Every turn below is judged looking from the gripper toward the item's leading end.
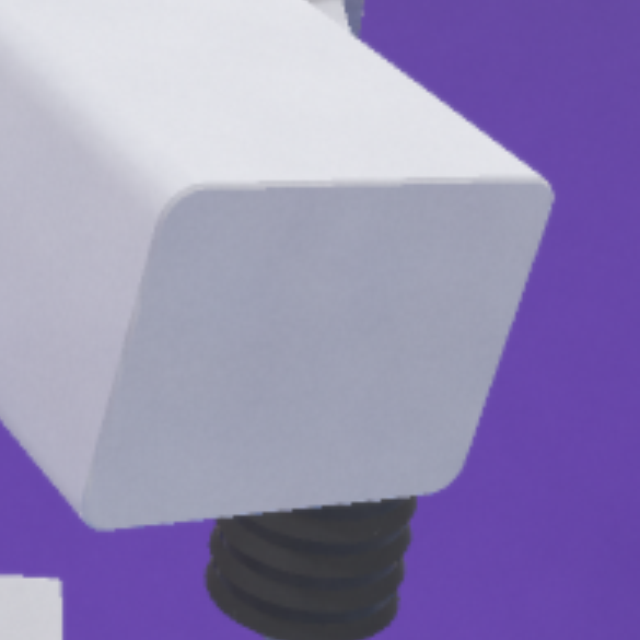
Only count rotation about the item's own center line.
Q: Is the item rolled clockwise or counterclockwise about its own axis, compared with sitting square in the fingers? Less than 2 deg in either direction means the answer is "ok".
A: counterclockwise
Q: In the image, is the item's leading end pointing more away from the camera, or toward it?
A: toward
